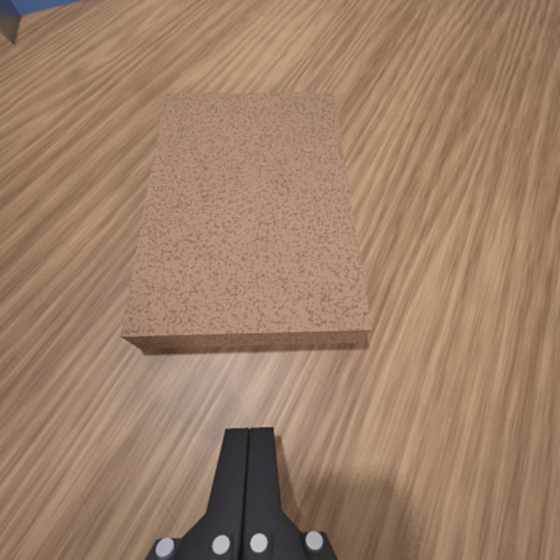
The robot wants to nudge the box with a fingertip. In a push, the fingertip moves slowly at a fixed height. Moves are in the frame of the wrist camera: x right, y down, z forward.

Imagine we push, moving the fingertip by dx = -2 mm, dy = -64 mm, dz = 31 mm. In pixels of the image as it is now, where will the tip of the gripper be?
(251, 286)

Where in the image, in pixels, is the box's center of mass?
(250, 202)

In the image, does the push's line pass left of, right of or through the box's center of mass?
Through it

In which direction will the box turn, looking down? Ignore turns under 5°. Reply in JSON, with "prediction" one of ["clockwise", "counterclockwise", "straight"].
{"prediction": "straight"}

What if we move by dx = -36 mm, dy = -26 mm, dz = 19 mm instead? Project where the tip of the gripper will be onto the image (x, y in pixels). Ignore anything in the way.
(177, 369)

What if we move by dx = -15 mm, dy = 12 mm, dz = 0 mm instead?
(213, 475)
